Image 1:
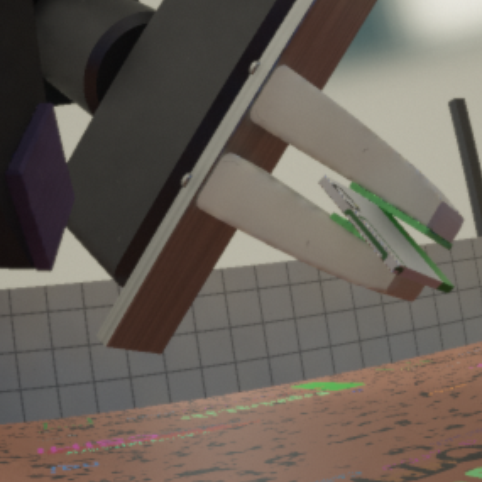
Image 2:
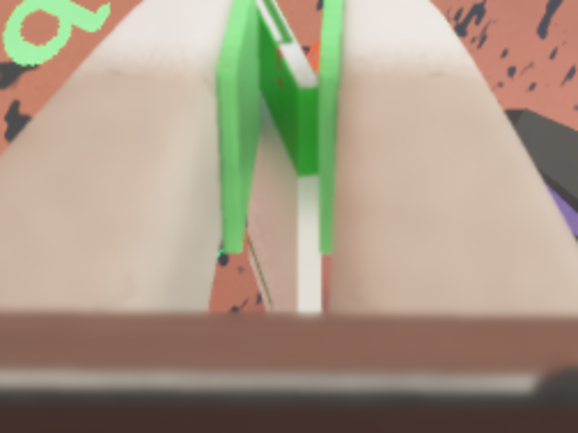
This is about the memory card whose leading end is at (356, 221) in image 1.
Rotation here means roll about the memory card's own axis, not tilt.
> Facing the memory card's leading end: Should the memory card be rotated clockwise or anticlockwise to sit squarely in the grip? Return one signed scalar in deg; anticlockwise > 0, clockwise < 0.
15
